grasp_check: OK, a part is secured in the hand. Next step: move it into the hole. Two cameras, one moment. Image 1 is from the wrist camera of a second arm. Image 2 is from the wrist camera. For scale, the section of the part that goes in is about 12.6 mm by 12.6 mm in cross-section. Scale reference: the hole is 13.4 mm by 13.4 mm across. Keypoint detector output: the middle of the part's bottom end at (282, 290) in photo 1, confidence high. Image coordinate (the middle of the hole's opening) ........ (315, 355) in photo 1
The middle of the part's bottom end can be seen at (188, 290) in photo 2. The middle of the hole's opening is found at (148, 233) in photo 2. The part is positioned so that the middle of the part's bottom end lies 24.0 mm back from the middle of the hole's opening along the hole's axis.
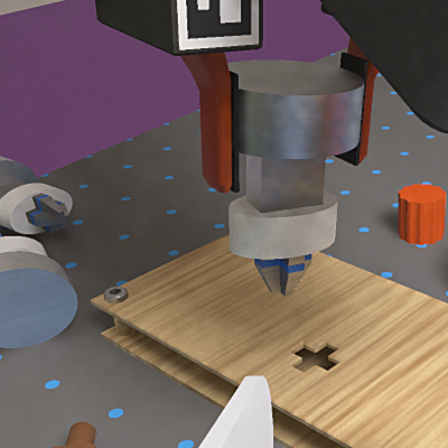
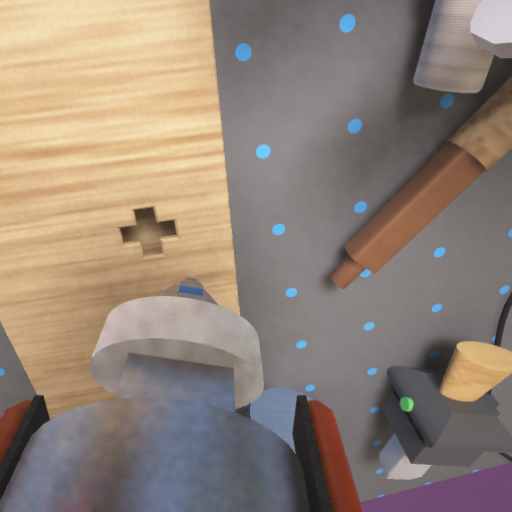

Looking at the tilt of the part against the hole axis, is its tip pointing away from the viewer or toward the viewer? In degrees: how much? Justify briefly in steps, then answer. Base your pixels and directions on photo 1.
Tip at (282, 290)
30 mm back along its center line: (286, 165)
If it were straight, that would be at (268, 166)
The difference has a component of 1.4 px away from the viewer
At about 1.8 px/mm, that's 1.4 / 1.8 = 0.8 mm
Its back end leans asin(0.8 / 30) = 2° that way, so its tip points toward the viewer
So: toward, 2 degrees
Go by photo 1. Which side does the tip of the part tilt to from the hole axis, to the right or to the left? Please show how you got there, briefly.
Tip at (282, 290)
30 mm back along its center line: (286, 165)
If it were straight, that would be at (268, 166)
The difference has a component of 18.1 px to the right
At about 4.74 px/mm, that's 18.1 / 4.74 = 3.8 mm
Its back end leans asin(3.8 / 30) = 7° that way, so its tip points to the left
So: left
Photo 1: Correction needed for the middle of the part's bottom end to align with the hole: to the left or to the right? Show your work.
Tip at (282, 290), hole at (315, 355)
Gap along the axis ≈ 24.0 mm
Pushed straight in, it lands at (291, 370)
Its miss has a component of 24.9 px to the left
Scale that way ≈ 3.84 px/mm
Offset = 24.9 / 3.84 = 6.5 mm
So: right
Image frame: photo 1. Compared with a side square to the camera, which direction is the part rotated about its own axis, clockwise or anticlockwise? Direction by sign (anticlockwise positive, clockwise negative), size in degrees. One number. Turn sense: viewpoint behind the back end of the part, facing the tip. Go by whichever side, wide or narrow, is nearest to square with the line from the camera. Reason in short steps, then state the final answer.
Across its tip, its midline runs from (271, 292) to (293, 287)
Square to the camera, that would run from (270, 289) to (294, 290)
So it's rolled about 28° anticlockwise
So: 28
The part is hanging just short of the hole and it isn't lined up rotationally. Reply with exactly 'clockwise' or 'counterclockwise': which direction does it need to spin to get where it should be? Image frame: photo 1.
counterclockwise
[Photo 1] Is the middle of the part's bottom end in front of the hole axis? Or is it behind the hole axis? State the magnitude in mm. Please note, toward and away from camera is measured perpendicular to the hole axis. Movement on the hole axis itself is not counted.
in front, 5.9 mm
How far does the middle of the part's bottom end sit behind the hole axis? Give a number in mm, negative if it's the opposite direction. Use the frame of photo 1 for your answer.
-5.9
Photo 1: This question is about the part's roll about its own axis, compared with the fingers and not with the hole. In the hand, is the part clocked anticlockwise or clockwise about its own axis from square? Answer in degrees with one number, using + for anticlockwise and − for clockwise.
-11
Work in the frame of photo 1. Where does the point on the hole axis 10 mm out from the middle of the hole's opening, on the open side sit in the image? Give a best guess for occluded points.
(312, 323)
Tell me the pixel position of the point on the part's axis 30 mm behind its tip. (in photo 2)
(171, 429)
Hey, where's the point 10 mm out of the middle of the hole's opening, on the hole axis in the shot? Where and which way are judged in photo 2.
(146, 256)
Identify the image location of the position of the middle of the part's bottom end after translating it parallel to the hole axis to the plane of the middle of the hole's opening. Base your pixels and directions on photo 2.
(184, 228)
